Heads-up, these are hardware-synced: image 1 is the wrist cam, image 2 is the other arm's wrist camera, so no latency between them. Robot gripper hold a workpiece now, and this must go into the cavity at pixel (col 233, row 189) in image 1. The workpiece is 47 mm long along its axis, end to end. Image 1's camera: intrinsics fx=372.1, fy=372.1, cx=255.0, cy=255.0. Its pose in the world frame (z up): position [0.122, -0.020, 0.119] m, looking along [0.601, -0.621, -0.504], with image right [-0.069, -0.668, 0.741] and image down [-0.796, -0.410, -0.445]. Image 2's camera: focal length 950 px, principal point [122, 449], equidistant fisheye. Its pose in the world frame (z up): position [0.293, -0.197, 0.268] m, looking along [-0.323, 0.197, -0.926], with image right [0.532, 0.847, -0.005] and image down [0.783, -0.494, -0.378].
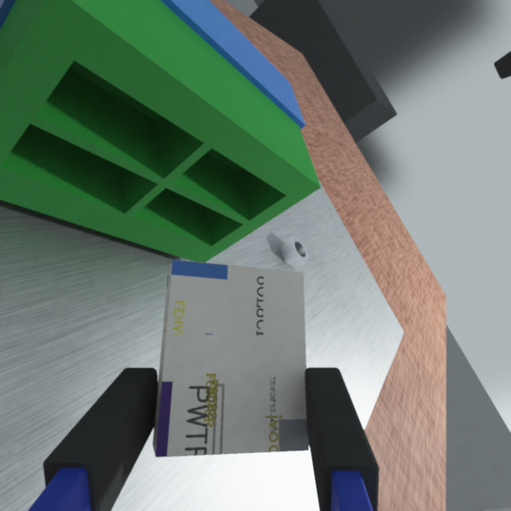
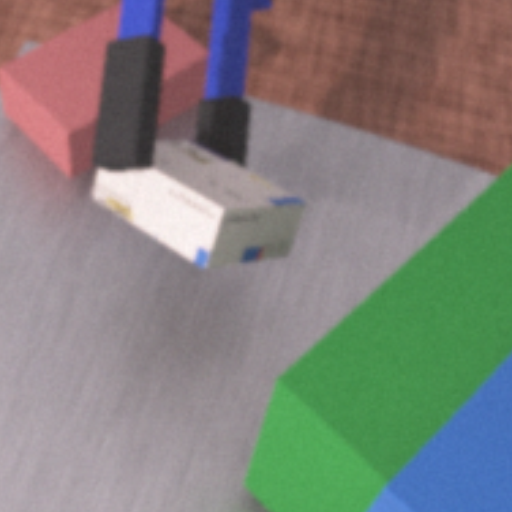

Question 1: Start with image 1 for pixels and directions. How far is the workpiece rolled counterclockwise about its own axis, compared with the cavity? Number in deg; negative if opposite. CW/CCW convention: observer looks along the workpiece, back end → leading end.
33

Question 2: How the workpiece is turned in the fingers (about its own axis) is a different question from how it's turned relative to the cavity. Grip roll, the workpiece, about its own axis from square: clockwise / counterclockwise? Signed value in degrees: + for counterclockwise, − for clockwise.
-20

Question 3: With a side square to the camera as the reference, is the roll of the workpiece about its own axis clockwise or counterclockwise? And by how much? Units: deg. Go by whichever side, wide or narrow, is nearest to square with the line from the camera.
clockwise, 13°

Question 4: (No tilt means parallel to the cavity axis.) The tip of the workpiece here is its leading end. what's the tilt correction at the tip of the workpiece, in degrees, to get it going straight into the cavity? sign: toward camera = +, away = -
-10°

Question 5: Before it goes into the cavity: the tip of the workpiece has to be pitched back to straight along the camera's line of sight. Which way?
Away from the lens

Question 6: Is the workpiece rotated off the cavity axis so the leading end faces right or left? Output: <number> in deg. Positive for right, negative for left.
12

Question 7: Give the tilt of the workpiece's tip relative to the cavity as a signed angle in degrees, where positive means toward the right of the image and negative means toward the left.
+12°

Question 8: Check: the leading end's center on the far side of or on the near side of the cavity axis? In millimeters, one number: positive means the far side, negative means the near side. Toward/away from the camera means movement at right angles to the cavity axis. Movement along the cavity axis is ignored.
-9

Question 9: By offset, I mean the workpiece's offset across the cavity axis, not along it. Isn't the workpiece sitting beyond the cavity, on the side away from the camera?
No
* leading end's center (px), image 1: [233, 274]
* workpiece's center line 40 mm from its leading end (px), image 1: [229, 419]
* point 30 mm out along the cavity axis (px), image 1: [248, 259]
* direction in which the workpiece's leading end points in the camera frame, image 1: [0.01, -0.95, 0.32]
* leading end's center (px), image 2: [258, 234]
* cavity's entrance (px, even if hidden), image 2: [338, 350]
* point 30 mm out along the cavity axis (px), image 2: [255, 276]
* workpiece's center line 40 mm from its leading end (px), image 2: [159, 176]
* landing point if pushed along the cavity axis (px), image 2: [363, 325]
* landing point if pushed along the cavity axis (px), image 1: [215, 176]

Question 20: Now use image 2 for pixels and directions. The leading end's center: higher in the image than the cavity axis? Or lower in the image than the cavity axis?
higher

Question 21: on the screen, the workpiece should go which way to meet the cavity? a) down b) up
a
